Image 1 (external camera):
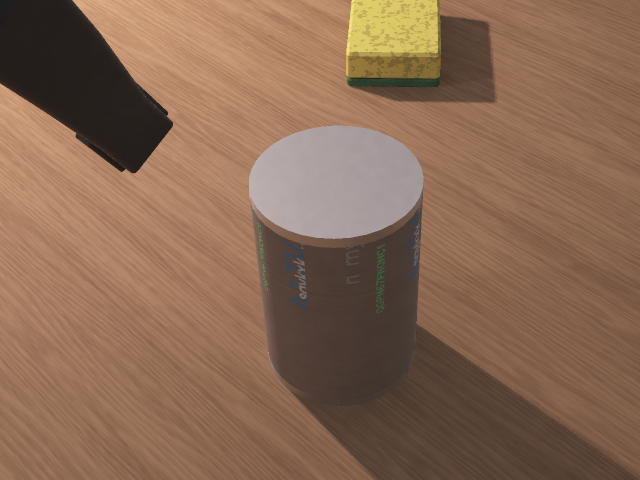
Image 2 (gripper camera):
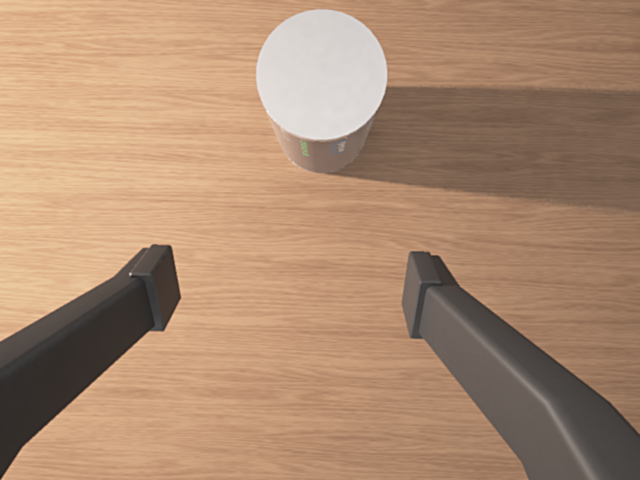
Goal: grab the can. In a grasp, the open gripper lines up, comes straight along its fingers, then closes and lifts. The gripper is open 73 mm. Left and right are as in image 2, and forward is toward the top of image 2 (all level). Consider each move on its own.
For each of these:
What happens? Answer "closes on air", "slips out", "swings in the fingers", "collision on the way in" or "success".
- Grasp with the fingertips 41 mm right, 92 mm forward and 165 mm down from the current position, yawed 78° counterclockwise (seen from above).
slips out
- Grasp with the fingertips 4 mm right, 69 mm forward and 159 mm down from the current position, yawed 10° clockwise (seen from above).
slips out
